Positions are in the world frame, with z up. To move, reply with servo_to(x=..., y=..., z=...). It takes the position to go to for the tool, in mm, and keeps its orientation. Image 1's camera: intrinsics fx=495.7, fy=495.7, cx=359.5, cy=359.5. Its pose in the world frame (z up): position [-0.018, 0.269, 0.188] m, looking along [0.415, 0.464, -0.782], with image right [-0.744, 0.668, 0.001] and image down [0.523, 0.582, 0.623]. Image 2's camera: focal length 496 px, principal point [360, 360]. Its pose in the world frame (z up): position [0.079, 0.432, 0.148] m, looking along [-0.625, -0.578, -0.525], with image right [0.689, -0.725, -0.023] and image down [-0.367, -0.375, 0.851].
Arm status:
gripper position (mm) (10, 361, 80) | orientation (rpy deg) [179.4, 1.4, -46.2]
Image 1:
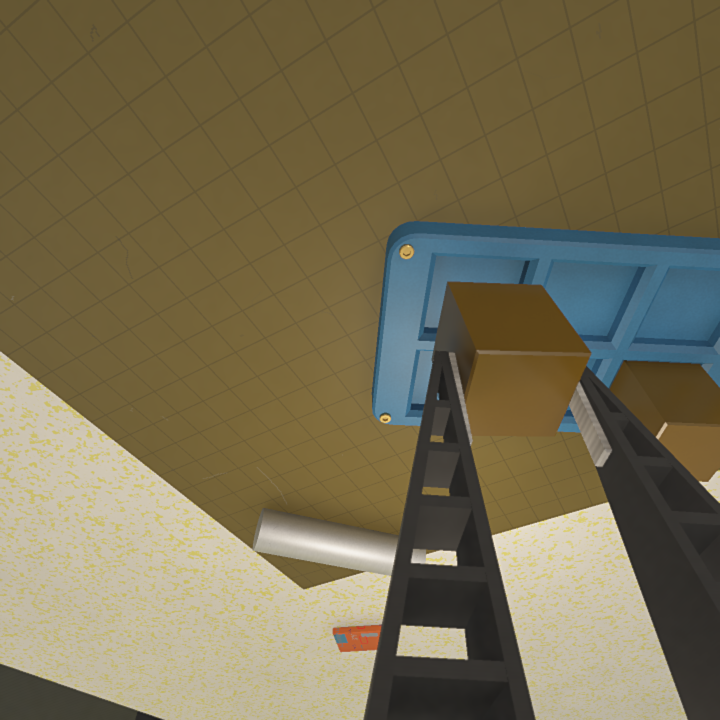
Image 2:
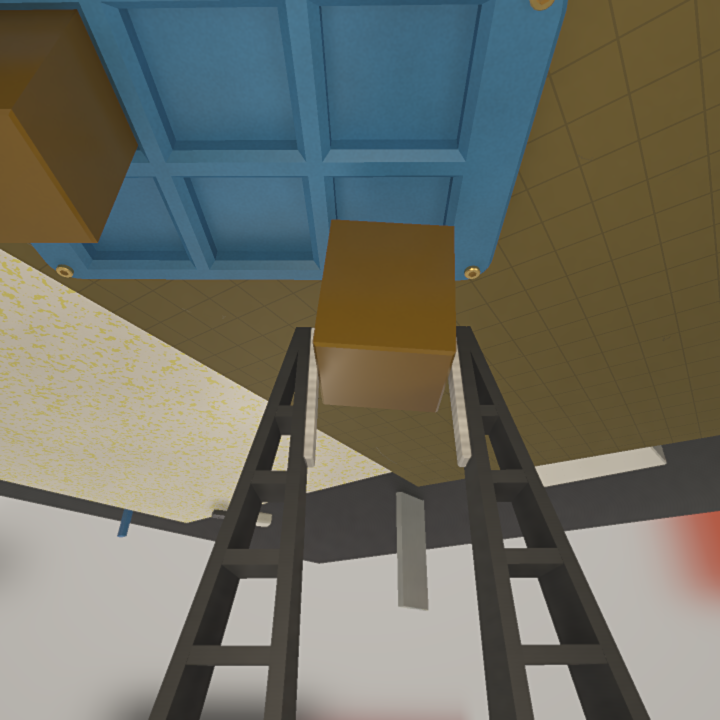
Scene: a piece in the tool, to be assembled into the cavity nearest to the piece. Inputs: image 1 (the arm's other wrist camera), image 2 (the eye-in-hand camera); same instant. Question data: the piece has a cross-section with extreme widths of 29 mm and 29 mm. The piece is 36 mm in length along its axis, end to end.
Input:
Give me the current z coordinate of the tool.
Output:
80
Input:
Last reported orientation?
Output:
[179.4, 1.4, -46.2]
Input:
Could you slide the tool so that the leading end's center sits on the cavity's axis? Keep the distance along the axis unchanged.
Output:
servo_to(x=10, y=361, z=80)
